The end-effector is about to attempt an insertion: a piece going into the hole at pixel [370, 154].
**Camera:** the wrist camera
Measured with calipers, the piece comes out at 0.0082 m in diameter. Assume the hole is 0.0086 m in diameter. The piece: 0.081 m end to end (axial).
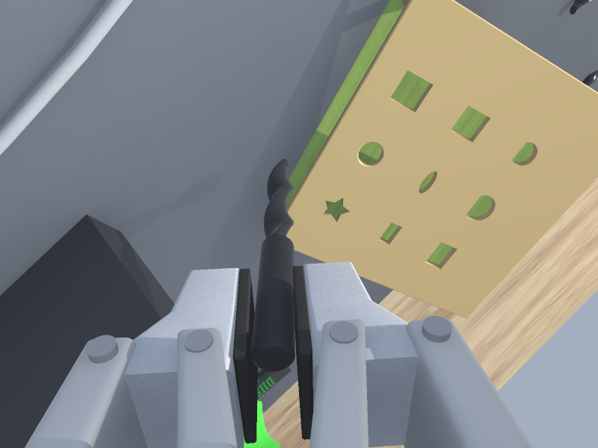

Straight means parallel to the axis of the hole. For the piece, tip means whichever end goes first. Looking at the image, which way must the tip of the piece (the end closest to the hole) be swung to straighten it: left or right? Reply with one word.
left
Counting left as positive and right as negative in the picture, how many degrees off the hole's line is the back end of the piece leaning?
2°
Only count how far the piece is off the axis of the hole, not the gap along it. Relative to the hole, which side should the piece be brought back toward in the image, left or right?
Right
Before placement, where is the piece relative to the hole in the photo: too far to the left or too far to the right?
It's too far to the left.
